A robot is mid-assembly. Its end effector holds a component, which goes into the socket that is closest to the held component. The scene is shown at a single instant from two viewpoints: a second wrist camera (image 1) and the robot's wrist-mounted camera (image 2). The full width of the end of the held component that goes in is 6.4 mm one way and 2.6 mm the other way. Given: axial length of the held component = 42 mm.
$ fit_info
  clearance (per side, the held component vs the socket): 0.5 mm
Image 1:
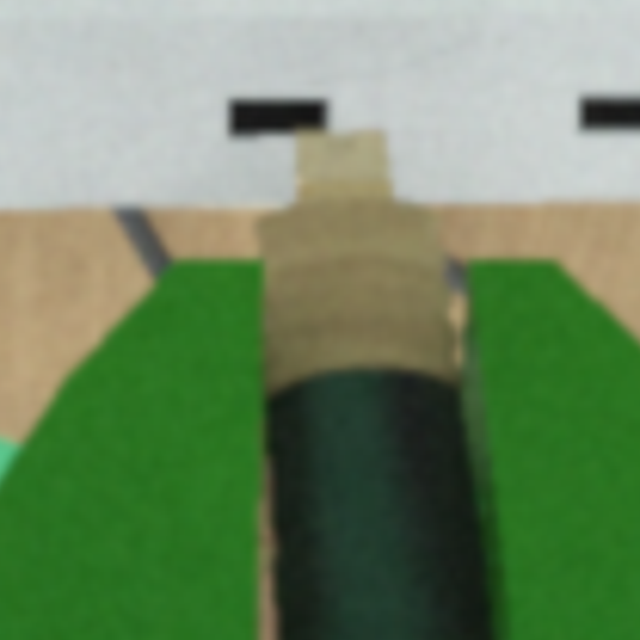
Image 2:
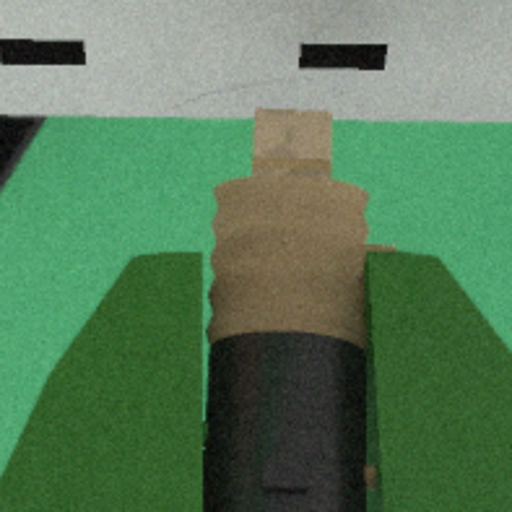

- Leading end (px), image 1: x=339, y=144
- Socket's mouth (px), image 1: x=278, y=118
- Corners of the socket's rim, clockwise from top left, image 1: x=228, y=99, x=329, y=98, x=329, y=136, x=228, y=137
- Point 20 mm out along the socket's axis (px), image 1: x=281, y=322
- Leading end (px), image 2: x=292, y=118
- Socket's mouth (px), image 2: x=342, y=56
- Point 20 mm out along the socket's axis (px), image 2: x=349, y=259
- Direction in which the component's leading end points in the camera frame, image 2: [0.05, -0.81, 0.58]
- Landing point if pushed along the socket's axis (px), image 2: x=292, y=69
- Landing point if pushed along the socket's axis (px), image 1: x=337, y=96

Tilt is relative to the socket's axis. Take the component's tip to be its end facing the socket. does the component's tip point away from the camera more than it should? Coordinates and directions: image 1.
no

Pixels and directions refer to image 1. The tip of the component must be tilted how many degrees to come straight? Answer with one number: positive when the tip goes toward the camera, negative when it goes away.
-2°

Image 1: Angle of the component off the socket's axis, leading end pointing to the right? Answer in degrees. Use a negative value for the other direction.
-2

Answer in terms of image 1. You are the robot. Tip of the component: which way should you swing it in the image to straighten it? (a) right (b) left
a

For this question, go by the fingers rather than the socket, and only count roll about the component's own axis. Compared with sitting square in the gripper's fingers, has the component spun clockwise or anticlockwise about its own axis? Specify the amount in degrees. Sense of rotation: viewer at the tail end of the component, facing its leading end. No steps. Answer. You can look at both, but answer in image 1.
0°

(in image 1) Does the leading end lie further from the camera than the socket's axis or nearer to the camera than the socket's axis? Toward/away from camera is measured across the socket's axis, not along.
Nearer

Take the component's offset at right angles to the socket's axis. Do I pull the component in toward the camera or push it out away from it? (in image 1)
Push it out away from the camera, 1.8 mm.

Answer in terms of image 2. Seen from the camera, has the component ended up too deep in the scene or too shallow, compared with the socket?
Too deep

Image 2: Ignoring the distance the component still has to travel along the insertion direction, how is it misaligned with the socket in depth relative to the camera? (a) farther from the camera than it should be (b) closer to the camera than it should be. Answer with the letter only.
a
